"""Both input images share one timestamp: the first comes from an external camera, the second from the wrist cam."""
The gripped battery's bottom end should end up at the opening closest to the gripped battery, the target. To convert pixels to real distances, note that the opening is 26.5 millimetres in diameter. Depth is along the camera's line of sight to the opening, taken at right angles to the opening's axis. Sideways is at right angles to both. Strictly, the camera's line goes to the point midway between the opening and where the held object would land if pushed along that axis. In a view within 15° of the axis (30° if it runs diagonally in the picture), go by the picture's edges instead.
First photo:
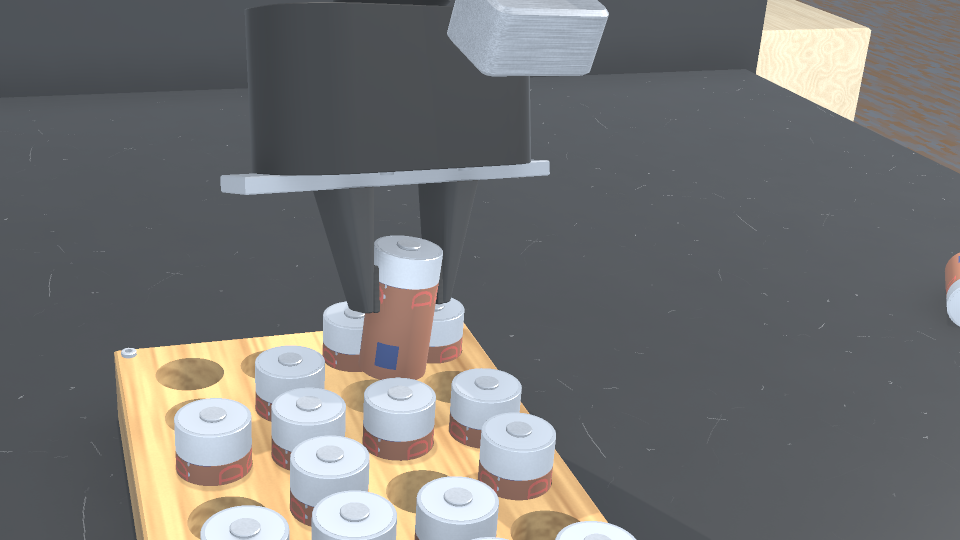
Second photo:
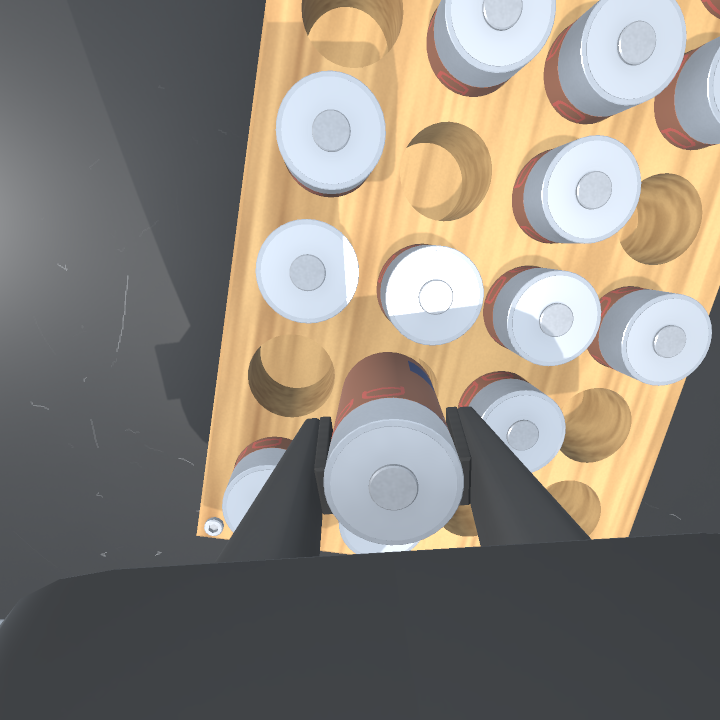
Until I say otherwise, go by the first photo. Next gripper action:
Tilt the gripped battery's back end 5.1° left and 3.6° toward the camera, pivoting on its tip. Shift the gripped battery 6.2 mm left and 1.3 mm away from the camera. Then push it straight in.
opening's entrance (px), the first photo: (374, 396)
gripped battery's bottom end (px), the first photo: (391, 368)
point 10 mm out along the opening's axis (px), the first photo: (375, 373)
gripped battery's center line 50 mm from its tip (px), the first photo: (408, 246)
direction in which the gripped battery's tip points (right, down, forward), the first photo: [-0.15, 0.93, 0.34]
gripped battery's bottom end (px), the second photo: (387, 395)
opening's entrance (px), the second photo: (397, 394)
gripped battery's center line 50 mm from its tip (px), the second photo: (393, 485)
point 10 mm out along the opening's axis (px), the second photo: (402, 404)
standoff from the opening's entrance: 13.5 mm
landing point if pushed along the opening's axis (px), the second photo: (381, 382)
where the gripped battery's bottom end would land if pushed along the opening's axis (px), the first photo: (390, 398)
